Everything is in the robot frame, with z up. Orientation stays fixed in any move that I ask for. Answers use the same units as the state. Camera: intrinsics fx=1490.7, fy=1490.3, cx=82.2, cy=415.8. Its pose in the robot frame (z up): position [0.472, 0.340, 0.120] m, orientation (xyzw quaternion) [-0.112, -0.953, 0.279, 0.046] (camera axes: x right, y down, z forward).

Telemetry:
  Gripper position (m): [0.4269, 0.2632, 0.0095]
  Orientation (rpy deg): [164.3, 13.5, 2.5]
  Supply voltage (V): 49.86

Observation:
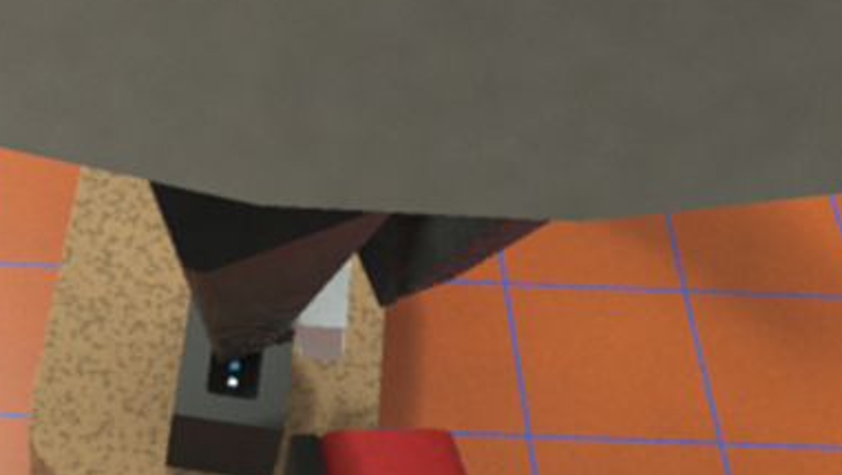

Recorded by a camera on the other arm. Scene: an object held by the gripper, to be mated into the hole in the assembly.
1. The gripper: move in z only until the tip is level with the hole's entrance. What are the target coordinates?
[0.4269, 0.2632, 0.0068]

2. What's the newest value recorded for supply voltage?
49.86 V
